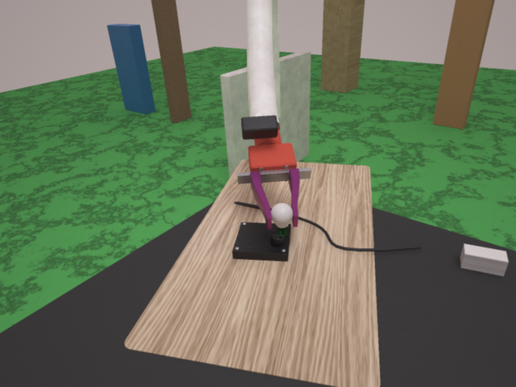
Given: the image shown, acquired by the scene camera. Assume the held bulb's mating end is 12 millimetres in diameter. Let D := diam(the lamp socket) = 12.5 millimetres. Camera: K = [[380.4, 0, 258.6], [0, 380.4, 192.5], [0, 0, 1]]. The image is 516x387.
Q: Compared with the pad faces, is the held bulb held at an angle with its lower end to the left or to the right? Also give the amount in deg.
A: 0°

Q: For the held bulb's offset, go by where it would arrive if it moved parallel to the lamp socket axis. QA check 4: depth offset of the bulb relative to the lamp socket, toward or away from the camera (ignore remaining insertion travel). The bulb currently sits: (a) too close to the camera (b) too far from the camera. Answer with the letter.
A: a

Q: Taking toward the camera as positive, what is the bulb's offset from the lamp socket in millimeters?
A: 3.9 mm

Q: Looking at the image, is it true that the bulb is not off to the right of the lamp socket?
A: No

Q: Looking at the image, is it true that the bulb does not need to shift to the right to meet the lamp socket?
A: Yes
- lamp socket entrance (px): [276, 235]
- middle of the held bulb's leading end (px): [282, 234]
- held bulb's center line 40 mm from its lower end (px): [281, 205]
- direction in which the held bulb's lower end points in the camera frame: [0.05, 0.91, 0.41]
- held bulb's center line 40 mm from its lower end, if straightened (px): [281, 206]
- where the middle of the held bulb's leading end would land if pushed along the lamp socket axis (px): [282, 236]
